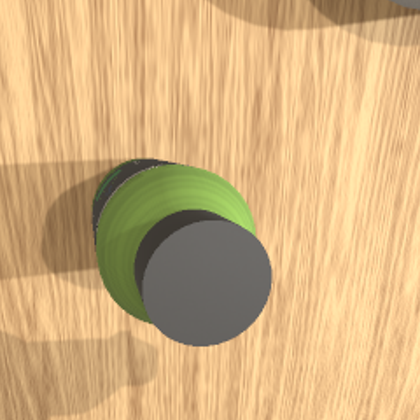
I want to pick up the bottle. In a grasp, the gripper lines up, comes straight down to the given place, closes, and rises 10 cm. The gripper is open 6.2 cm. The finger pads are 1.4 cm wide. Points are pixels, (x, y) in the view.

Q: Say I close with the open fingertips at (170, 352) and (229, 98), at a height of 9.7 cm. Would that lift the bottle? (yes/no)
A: yes
